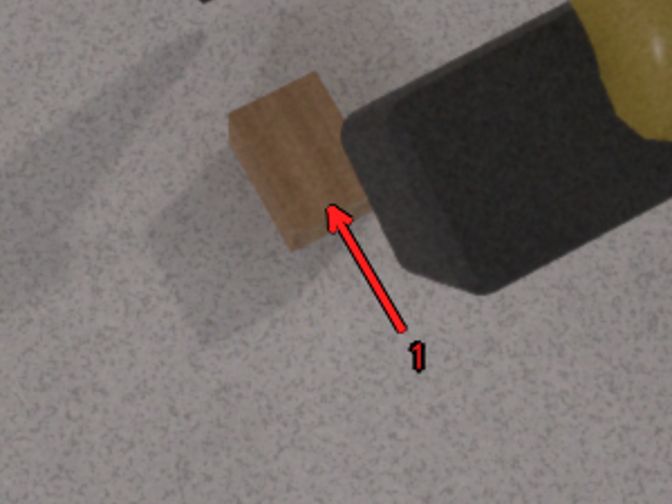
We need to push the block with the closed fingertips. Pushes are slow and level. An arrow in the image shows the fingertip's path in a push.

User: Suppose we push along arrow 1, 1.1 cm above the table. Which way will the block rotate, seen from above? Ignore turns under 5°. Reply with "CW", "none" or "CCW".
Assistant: none
